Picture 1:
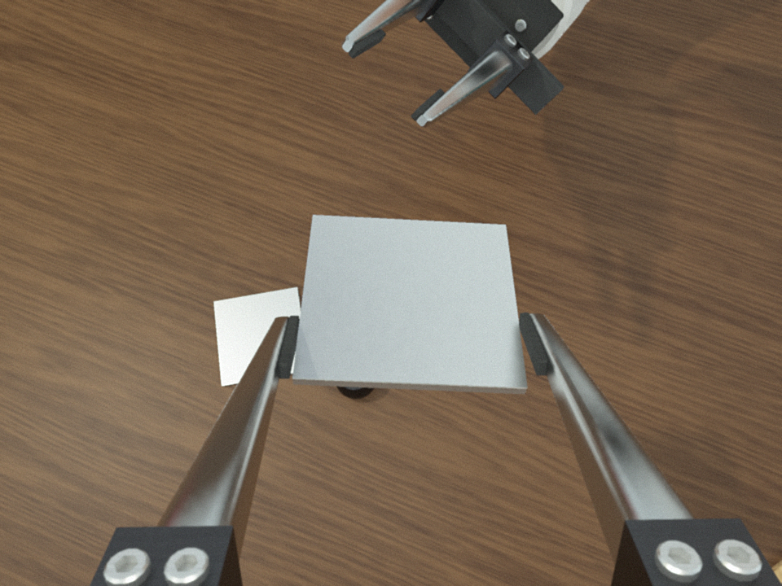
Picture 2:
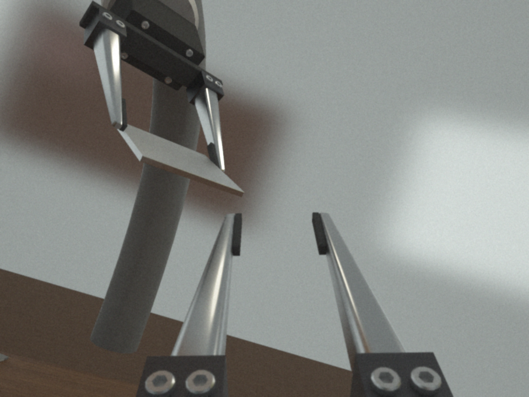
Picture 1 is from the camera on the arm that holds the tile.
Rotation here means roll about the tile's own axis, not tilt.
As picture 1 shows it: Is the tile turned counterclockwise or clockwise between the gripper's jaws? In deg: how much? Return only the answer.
clockwise, 3°
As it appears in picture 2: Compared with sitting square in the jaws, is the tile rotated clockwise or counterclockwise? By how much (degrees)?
counterclockwise, 3°
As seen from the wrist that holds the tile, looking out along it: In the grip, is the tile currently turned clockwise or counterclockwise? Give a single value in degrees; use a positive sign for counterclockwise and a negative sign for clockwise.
-3
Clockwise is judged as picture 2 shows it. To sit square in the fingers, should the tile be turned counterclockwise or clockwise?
clockwise
